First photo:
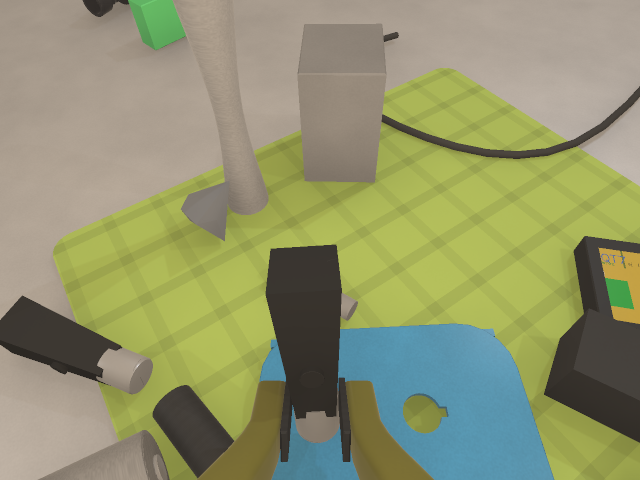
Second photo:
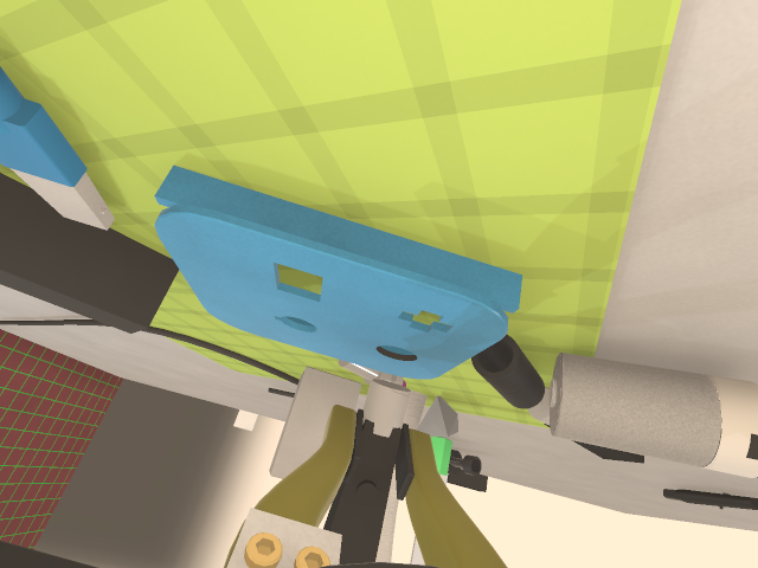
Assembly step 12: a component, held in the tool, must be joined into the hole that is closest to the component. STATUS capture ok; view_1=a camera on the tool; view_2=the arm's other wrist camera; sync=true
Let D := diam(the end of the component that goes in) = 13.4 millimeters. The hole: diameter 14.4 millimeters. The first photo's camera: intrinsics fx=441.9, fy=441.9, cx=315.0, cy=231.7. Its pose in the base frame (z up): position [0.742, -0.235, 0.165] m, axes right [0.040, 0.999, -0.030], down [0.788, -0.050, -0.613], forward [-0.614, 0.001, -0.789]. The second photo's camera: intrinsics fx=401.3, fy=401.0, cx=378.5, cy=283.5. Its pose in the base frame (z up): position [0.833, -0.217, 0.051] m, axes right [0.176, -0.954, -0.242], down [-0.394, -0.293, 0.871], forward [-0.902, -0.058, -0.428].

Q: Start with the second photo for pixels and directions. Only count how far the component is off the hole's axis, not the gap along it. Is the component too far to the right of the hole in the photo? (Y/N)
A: Y
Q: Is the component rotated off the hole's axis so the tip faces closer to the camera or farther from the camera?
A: closer
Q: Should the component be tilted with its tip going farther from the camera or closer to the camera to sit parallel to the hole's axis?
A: farther
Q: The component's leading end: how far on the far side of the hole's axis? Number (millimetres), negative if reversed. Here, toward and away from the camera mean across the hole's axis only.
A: -5
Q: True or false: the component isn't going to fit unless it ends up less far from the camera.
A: False
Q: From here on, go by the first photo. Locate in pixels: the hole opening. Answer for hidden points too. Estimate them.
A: (318, 418)
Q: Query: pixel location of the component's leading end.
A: (317, 423)
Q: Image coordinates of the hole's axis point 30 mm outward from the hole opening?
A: (315, 387)
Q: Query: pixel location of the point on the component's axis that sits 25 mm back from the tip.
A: (312, 366)
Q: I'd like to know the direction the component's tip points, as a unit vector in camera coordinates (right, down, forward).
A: [0.06, 0.85, 0.52]
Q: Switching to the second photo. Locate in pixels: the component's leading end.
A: (391, 385)
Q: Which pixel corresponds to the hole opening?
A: (396, 353)
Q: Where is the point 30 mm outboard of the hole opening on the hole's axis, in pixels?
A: (375, 444)
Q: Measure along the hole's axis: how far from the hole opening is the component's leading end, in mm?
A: 12 mm
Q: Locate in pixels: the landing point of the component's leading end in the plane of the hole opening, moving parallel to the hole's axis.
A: (399, 350)
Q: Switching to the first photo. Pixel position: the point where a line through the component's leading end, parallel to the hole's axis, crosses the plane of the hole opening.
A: (318, 433)
